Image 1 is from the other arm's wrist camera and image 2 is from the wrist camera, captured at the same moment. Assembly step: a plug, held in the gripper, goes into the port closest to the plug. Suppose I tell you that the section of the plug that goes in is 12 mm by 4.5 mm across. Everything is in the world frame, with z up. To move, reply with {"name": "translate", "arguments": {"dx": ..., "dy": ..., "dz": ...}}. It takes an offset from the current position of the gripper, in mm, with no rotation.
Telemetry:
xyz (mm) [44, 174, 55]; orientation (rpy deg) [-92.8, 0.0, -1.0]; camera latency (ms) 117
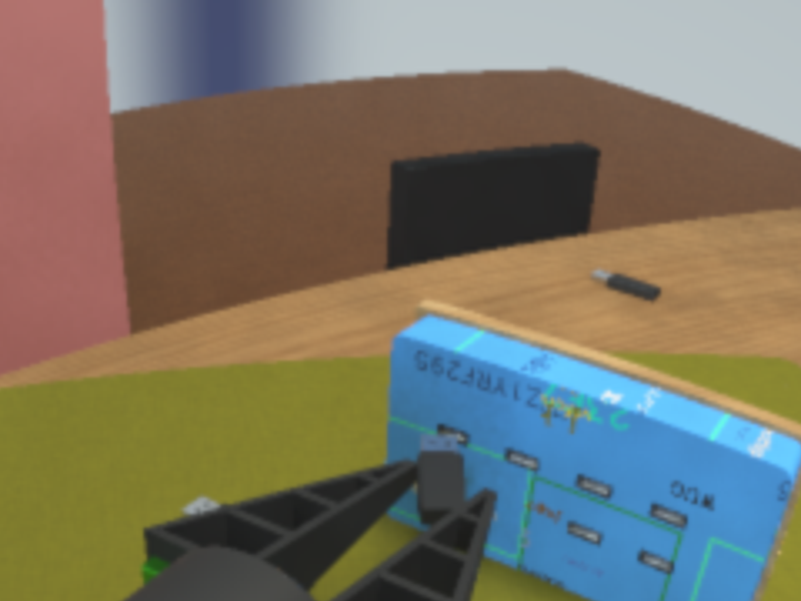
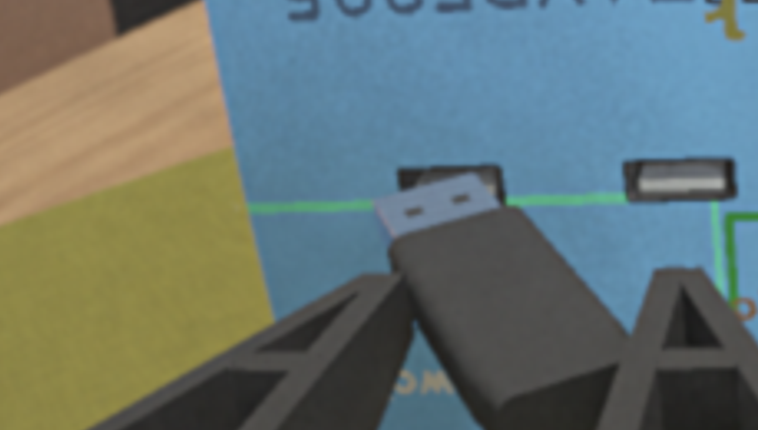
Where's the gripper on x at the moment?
44
